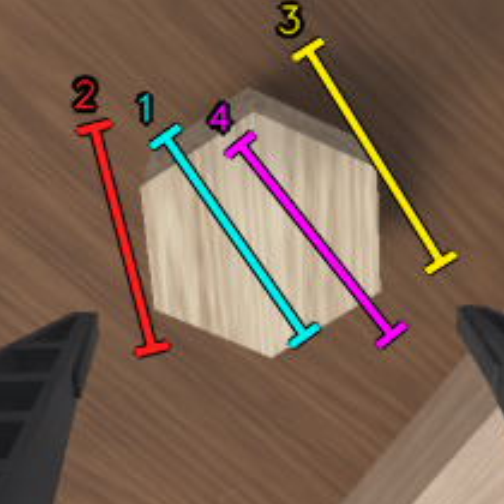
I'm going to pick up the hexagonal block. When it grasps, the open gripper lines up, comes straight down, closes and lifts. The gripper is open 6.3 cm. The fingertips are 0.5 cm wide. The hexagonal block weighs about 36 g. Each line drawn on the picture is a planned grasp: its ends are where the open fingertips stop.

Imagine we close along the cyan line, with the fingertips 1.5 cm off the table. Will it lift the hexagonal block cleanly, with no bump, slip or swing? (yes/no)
yes
